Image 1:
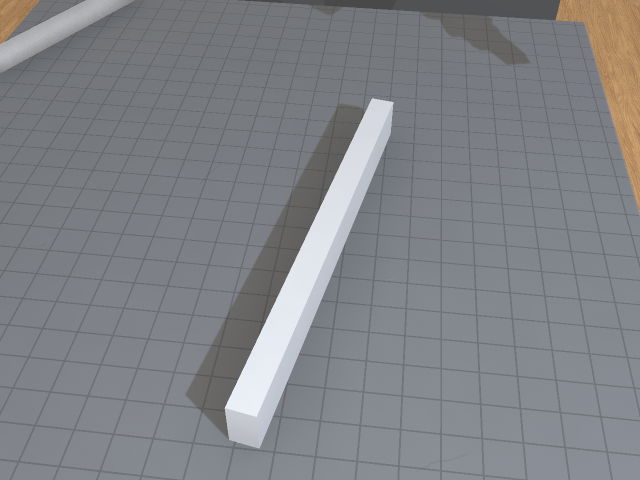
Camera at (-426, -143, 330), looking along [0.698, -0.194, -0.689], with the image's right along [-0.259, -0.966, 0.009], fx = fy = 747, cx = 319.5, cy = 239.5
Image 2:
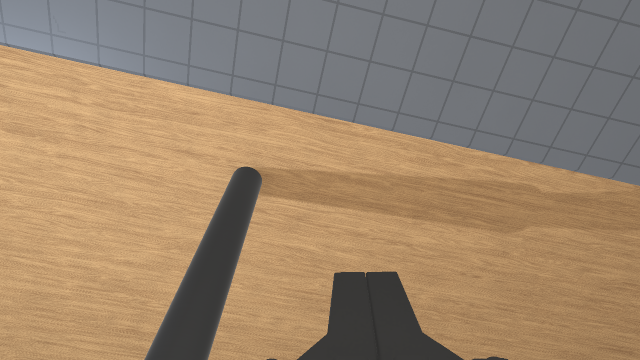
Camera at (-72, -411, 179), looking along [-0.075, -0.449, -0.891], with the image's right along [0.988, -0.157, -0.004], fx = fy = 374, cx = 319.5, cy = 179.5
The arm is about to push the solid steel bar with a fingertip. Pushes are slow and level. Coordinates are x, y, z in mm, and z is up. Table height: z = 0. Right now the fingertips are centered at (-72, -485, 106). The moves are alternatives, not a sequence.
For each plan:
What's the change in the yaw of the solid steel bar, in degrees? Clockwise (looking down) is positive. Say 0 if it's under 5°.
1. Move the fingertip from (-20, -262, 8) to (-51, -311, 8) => 20
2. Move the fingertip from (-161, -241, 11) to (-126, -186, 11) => 21
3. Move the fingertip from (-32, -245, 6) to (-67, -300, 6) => 20
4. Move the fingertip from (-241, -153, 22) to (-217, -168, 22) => 0
